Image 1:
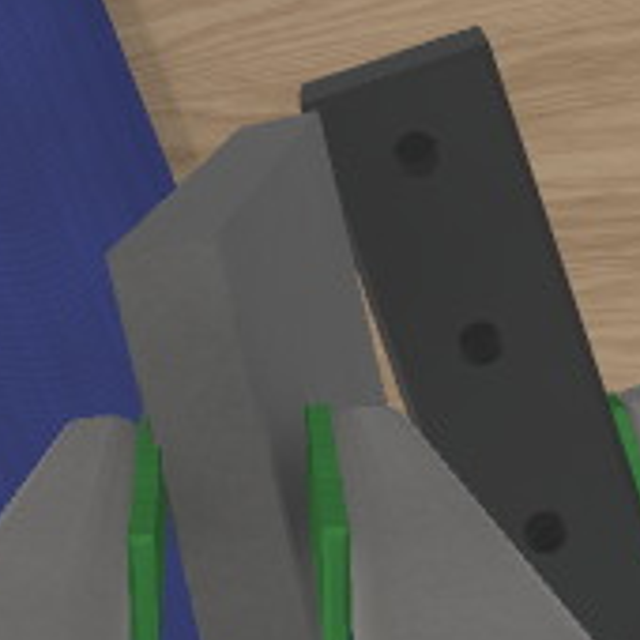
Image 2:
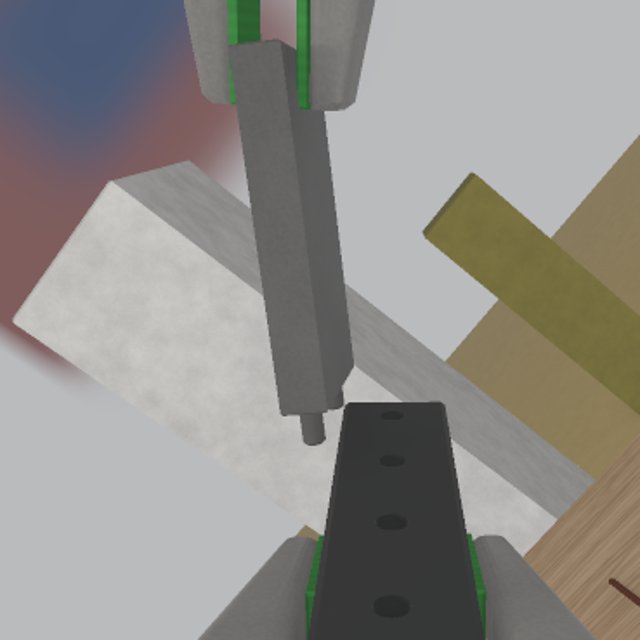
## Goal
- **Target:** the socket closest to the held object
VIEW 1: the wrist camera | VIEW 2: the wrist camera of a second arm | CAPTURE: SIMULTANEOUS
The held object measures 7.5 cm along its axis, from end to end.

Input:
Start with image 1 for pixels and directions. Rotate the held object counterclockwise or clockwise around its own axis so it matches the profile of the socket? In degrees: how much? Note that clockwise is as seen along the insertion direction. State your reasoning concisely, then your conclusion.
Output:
Across its tip, its midline runs from (305, 259) to (341, 251)
Matched to the socket, that would run from (305, 261) to (340, 250)
So it's rolled about 5° clockwise
Final answer: counterclockwise, 5°
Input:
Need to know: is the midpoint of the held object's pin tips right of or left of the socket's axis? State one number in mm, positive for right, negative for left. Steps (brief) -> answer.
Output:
Tip at (323, 255), socket at (448, 250)
Gap along the axis ≈ 1.2 mm
Pushed straight in, it lands at (323, 253)
Its miss has a component of 124.9 px left
Scale that way ≈ 8.31 px/mm
Offset = 124.9 / 8.31 = 15.0 mm
Final answer: -15.0
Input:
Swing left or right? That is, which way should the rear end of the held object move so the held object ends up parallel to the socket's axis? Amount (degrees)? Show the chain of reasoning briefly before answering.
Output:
Tip at (323, 255)
50 mm back along its center line: (262, 374)
If it were straight, that would be at (323, 396)
The difference has a component of 58.2 px left
At about 10.79 px/mm, that's 58.2 / 10.79 = 5.4 mm
Its rear end leans asin(5.4 / 50) = 6° that way, so its tip points right
Final answer: right, 6°
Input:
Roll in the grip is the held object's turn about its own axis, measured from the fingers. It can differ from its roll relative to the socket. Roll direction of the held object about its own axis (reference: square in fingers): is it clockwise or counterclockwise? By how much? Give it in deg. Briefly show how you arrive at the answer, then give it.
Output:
Across its tip, its midline runs from (305, 259) to (341, 251)
Square in the fingers, that would run from (304, 255) to (341, 255)
So it's rolled about 12° counterclockwise
Final answer: counterclockwise, 12°
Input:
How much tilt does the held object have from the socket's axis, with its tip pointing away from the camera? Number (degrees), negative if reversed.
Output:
3
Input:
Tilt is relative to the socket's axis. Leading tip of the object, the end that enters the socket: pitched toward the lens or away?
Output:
Away
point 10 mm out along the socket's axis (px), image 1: (454, 272)
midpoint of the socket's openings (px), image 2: (392, 436)
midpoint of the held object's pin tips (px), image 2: (325, 424)
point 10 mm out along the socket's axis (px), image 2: (391, 392)
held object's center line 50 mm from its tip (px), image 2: (295, 187)
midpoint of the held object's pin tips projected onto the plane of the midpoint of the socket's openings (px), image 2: (325, 429)
